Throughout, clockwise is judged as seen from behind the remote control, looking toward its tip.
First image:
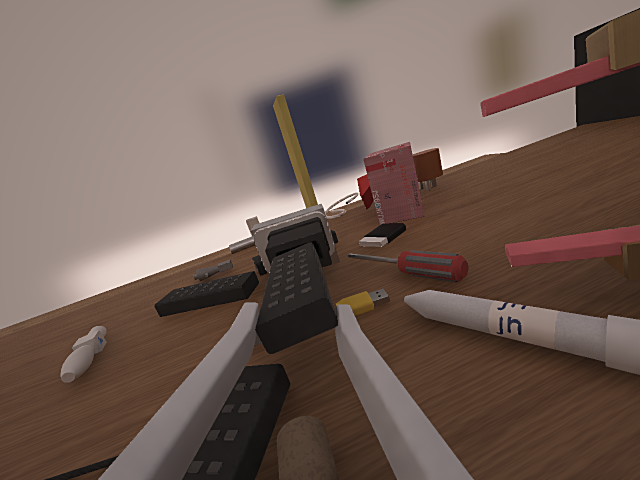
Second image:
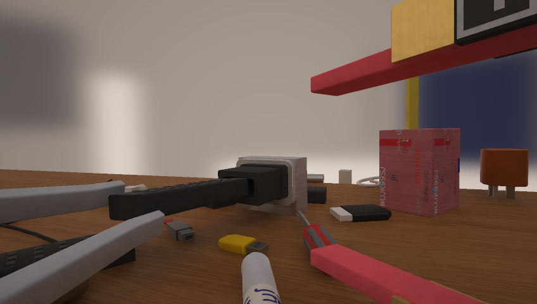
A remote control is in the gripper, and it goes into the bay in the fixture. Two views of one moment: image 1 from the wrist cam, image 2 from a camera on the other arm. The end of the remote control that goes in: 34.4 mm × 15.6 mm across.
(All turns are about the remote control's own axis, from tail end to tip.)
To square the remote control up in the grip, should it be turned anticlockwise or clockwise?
clockwise
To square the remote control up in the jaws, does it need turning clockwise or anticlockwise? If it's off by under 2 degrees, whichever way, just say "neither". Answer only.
clockwise
